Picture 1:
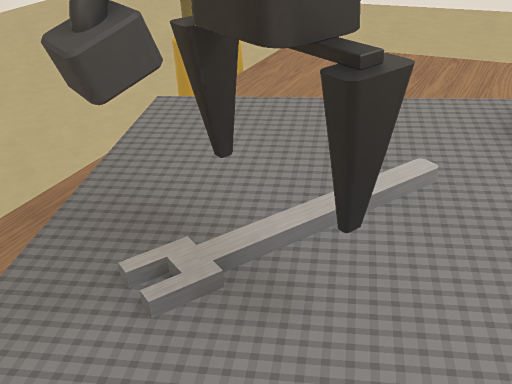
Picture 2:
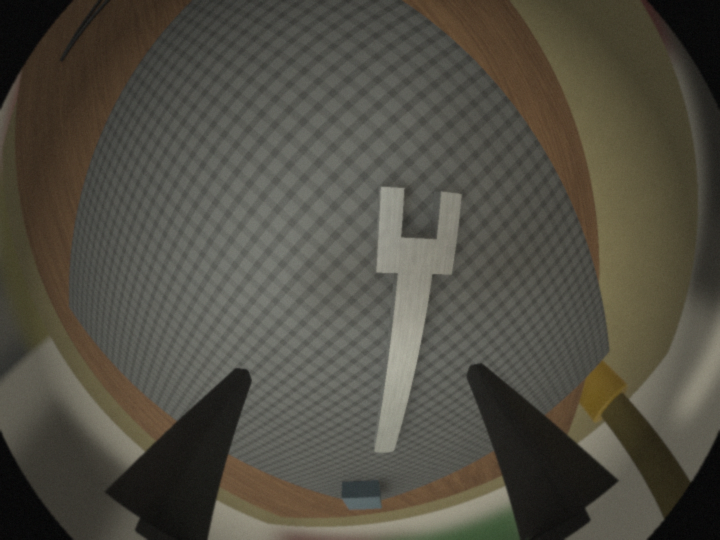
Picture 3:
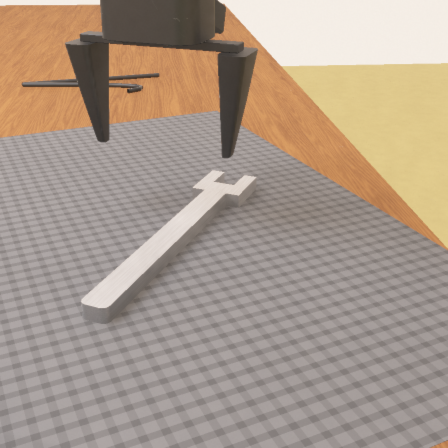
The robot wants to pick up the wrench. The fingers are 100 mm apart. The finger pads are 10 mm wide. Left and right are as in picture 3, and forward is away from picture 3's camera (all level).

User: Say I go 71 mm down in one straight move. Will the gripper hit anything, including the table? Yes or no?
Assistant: Yes
